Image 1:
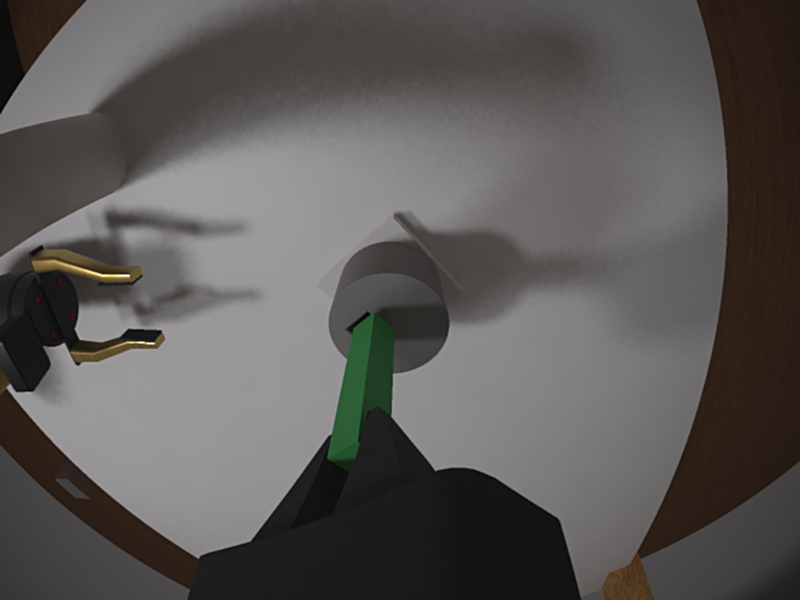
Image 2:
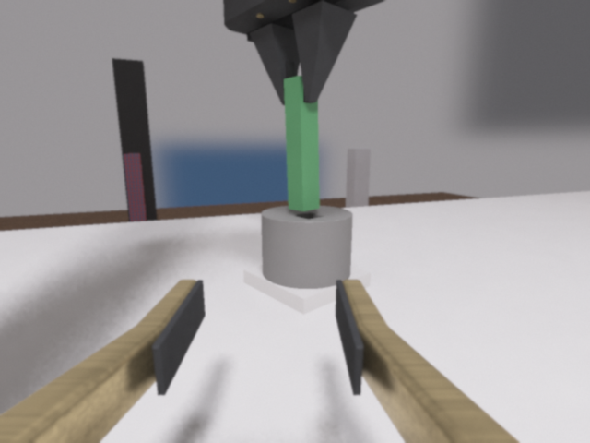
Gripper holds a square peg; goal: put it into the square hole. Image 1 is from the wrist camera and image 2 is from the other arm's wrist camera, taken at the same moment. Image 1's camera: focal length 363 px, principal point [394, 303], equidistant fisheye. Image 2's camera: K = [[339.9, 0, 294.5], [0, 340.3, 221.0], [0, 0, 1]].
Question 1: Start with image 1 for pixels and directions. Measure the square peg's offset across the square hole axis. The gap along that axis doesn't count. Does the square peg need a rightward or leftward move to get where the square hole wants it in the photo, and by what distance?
Leftward, 4 mm
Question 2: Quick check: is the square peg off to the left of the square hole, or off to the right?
It's off to the right.
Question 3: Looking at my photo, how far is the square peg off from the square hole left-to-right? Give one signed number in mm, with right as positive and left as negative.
+4 mm
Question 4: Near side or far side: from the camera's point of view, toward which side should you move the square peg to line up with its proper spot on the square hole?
Far side
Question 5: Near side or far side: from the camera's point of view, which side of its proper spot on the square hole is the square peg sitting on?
Near side
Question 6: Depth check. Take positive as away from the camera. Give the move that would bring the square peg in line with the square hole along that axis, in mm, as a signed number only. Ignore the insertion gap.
+4
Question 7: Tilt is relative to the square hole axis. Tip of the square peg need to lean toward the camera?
Yes
